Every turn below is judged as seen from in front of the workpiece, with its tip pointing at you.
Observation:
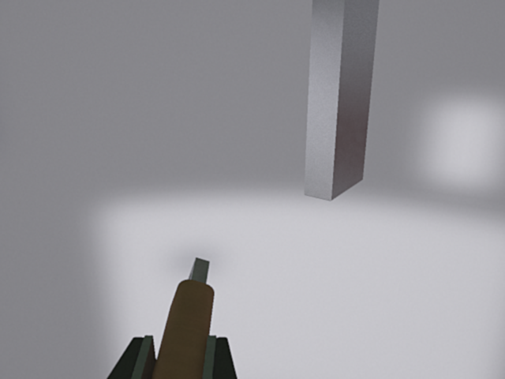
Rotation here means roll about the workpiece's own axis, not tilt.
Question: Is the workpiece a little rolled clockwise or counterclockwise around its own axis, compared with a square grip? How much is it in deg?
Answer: counterclockwise, 20°

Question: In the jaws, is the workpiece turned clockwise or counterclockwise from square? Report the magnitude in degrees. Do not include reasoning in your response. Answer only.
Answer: counterclockwise, 20°
